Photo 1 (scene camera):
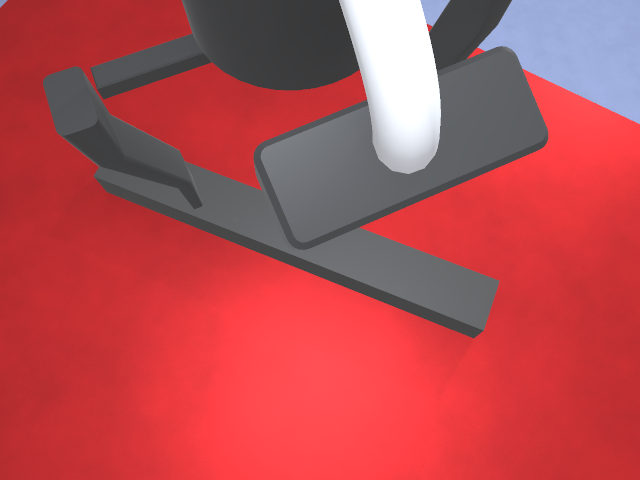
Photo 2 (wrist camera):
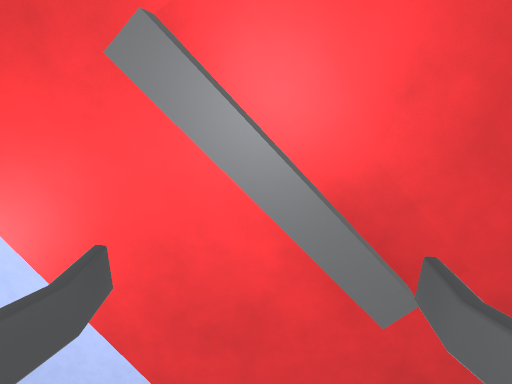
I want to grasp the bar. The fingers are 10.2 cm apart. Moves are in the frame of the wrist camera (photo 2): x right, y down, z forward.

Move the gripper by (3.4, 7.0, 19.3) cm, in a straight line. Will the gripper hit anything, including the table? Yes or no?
Yes

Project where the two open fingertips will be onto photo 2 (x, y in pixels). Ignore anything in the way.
(239, 296) and (351, 300)

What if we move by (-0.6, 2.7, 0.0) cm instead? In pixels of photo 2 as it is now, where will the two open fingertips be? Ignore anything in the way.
(91, 347) and (399, 361)

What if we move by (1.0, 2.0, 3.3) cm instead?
(167, 296) and (404, 305)

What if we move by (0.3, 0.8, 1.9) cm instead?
(138, 276) and (400, 286)

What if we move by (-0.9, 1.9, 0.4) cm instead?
(89, 319) and (385, 331)
